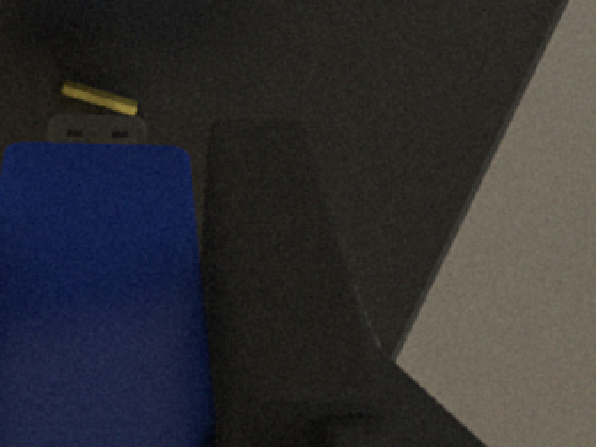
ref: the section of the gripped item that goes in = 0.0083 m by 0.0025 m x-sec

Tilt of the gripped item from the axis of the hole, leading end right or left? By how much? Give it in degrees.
left, 1°
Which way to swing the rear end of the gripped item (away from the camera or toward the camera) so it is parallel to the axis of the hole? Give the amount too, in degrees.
away, 1°
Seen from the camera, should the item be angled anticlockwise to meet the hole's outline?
No
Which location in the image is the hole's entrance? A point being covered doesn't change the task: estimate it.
(98, 105)
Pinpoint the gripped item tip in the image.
(97, 126)
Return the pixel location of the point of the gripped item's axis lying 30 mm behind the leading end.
(90, 379)
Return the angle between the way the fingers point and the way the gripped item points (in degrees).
0°
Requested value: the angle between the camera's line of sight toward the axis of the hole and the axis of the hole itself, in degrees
30°
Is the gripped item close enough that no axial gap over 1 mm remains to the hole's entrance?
no
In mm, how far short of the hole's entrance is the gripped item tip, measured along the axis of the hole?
3.6 mm
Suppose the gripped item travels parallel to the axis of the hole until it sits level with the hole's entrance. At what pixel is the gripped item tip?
(99, 104)
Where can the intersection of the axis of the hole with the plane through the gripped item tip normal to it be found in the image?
(97, 127)
